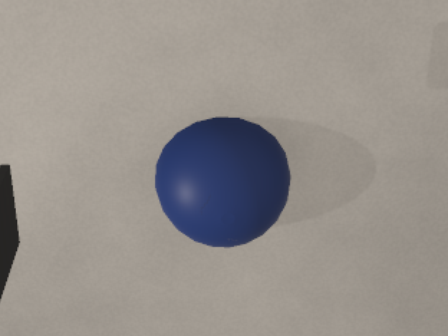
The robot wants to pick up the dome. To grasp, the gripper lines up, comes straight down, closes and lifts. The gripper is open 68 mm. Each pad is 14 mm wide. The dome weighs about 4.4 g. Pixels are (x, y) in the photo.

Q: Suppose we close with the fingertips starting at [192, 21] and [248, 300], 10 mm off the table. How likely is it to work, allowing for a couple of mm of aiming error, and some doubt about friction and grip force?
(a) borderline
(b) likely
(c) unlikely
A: c
